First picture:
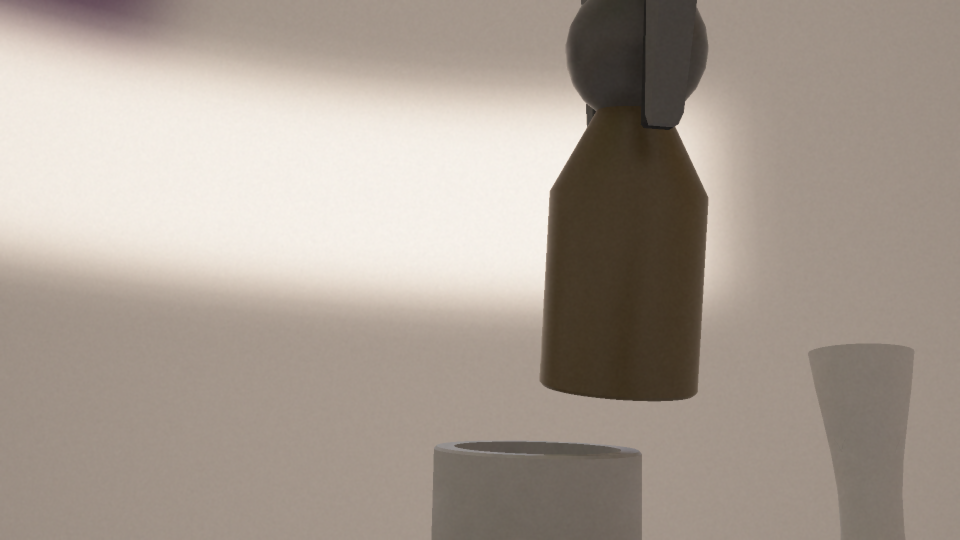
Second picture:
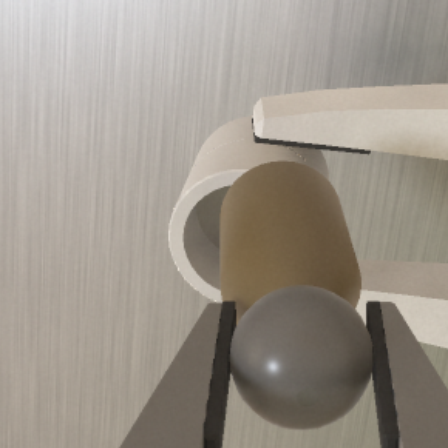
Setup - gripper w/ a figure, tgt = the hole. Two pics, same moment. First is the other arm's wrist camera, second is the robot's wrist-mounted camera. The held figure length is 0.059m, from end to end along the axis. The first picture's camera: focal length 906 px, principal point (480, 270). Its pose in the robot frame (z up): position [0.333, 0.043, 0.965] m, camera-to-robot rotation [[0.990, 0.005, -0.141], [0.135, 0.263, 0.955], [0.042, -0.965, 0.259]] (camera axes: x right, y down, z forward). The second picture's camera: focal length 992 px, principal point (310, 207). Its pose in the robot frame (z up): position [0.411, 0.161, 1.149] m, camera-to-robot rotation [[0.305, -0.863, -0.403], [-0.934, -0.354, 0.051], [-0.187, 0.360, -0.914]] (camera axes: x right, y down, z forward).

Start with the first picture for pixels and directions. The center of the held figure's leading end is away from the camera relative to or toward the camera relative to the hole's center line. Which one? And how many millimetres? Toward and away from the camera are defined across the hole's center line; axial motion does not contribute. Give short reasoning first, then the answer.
The first picture: leading end at (617, 388), hole at (537, 447)
The second picture: leading end at (281, 216), hole at (245, 242)
Let g be the gap along the axis, d the offset away from the first picture's camera, and s the offset to the right in the first picture
s ≈ 11.6 mm
In the first picture it looks 8.6 mm out along the axis: 1.0 g + 0.07 d = 8.6
In the second picture it looks 5.2 mm across the axis (right is positive): -1.0 d + 0.03 s = 5.2
Solving: g = 8.9 mm, d = -4.9 mm
=> toward, 4.9 mm
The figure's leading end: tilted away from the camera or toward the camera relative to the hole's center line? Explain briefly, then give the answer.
If it were straight, the figure would be seen about 90° from end-on
It's seen about 82° from end-on
Its back end leans 90 - 82 = 8° toward the camera, so its leading end points away from the camera
=> away
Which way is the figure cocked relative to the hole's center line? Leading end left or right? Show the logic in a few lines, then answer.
Leading end at (617, 388)
50 mm back along its center line: (636, 40)
If it were straight, that would be at (618, 54)
The difference has a component of 15.5 px right
At about 6.89 px/mm, that's 15.5 / 6.89 = 2.2 mm
Its back end leans asin(2.2 / 50) = 3° that way, so its leading end points left
=> left
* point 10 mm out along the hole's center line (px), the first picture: (538, 380)
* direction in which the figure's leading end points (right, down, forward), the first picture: [-0.05, 1.00, 0.01]
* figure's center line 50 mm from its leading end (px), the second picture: (302, 362)
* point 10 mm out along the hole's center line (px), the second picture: (239, 265)
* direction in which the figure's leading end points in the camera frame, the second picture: [-0.09, -0.40, 0.91]
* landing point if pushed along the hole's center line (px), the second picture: (284, 197)
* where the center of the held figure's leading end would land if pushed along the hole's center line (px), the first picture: (617, 452)
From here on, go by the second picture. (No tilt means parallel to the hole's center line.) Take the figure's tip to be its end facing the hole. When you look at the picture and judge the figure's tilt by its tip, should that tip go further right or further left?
The tip should go further right.
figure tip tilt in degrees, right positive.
-8
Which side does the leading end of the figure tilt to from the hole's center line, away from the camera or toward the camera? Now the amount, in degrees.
away, 2°
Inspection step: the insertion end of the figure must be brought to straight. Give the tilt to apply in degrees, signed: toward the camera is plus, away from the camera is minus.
2°
